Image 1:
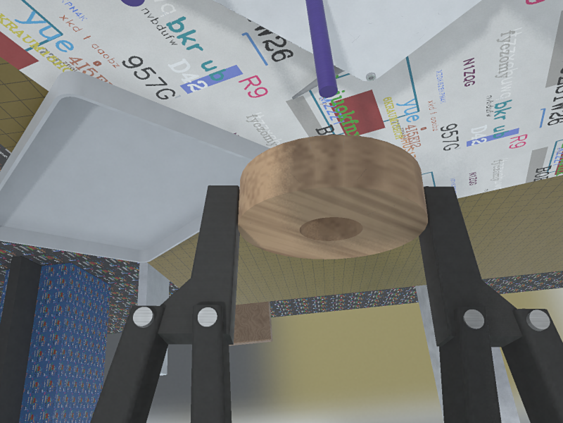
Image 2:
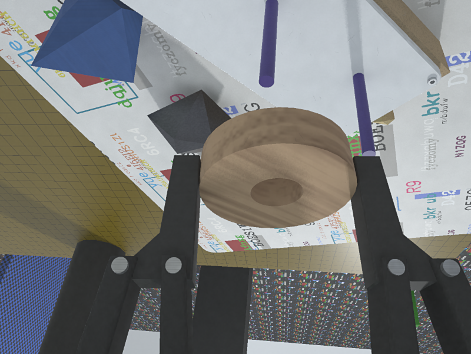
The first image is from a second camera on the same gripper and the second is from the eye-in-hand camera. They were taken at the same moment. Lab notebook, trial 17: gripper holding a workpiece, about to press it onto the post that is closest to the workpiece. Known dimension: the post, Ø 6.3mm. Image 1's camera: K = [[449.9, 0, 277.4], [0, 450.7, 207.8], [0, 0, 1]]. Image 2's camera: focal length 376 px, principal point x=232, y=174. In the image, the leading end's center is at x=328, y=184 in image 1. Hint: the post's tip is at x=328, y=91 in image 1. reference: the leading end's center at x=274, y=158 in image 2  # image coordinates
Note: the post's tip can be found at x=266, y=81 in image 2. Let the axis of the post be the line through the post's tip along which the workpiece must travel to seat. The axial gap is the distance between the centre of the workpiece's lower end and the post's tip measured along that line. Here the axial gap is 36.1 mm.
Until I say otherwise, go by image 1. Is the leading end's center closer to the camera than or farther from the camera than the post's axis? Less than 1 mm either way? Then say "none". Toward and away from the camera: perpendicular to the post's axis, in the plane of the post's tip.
Closer
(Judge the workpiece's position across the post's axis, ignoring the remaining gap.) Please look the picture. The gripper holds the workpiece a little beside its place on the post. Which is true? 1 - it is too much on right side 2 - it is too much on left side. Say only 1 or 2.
2
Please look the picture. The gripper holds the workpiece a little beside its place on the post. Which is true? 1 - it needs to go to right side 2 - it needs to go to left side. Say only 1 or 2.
1
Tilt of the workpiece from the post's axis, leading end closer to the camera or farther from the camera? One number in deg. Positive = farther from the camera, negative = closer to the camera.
1.0
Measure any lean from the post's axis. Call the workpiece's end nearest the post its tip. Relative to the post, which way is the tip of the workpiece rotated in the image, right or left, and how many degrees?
Right, 5.0 degrees
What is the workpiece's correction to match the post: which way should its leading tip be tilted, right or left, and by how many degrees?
Left, 5.0 degrees
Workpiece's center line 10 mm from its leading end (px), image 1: x=330, y=215
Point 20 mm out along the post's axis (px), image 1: x=336, y=142
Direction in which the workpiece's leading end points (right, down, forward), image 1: [0.01, -0.91, 0.42]
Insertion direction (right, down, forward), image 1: [-0.08, -0.91, 0.42]
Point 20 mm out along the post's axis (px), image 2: x=263, y=118
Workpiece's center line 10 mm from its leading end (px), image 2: x=276, y=182
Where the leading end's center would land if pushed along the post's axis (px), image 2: x=277, y=88
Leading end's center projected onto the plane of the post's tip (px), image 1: x=314, y=86
